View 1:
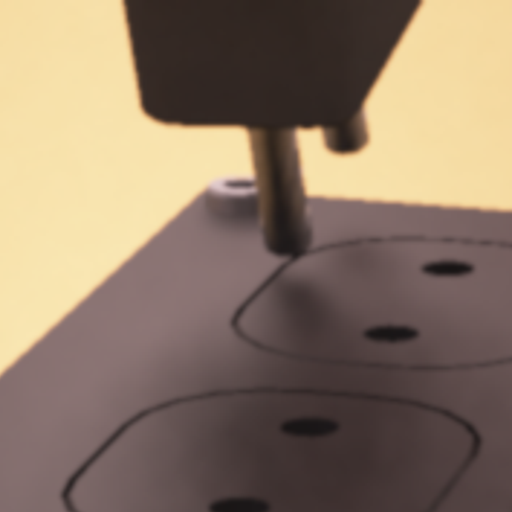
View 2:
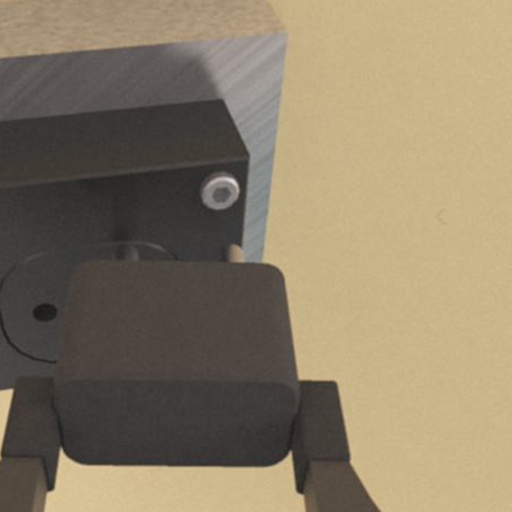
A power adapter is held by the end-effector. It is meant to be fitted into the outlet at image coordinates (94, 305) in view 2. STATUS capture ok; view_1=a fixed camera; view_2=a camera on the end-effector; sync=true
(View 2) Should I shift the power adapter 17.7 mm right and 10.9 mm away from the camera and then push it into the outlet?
No. That move goes the wrong way. Tilt the power adapter's tail end 12° right and 5° away from the camera, pivoting on its leading end. Move the power adapter 17.7 mm left and 10.9 mm away from the camera. Then slide it straight in.
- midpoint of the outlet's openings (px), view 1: (420, 300)
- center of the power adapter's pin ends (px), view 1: (319, 197)
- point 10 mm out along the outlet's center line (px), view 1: (418, 188)
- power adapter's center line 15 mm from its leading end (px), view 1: (296, 45)
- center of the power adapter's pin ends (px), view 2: (178, 252)
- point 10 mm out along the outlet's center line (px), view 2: (102, 342)
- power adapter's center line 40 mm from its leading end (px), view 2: (176, 417)
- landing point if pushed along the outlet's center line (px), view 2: (174, 239)
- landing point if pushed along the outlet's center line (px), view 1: (320, 237)
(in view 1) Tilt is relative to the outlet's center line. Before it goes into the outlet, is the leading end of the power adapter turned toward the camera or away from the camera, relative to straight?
away
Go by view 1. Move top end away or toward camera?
away
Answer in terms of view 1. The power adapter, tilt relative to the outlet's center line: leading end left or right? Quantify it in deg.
right, 6°
